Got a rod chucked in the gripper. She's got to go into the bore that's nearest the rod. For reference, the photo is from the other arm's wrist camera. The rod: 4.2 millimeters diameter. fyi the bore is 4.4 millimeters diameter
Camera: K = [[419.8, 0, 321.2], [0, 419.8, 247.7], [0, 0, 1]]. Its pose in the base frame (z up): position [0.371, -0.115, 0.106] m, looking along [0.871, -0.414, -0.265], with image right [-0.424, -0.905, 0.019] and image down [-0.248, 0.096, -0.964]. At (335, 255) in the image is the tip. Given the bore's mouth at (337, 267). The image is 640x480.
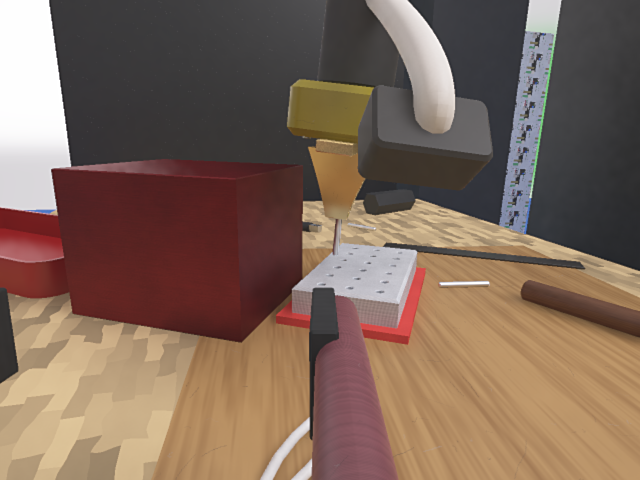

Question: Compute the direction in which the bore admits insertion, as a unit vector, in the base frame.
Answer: [0.00, 0.00, -1.00]
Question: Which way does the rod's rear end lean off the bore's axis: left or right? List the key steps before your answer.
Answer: Tip at (335, 255)
20 mm back along its center line: (338, 225)
If it were straight, that would be at (336, 225)
The difference has a component of 2.2 px right
At about 1.54 px/mm, that's 2.2 / 1.54 = 1.4 mm
Its rear end leans asin(1.4 / 20) = 4° that way, so its tip points left
Answer: right
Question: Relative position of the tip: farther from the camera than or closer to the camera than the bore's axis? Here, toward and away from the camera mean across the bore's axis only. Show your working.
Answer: Tip at (335, 255), bore at (337, 267)
Gap along the axis ≈ 7.2 mm
Pushed straight in, it lands at (334, 265)
Its miss has a component of 1.5 px farther from the camera
Scale that way ≈ 0.46 px/mm
Offset = 1.5 / 0.46 = 3.3 mm
Answer: farther
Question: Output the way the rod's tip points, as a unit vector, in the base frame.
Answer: [0.04, 0.06, -1.00]
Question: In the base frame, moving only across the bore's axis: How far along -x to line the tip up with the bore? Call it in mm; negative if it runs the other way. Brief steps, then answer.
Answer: Move right ≈ 1.5 mm, along [-0.46, -0.89, 0.00]
Move farther from the camera ≈ -3.2 mm, along [0.89, -0.46, 0.00]
x: 1.5 × -0.46 + -3.2 × 0.89 = -3.5 mm
Answer: 3.5
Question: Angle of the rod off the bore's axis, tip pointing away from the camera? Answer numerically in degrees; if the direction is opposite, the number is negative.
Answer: 0
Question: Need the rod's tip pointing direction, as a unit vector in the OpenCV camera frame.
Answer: [-0.09, 0.96, 0.27]
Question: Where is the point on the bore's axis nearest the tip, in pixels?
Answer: (337, 256)
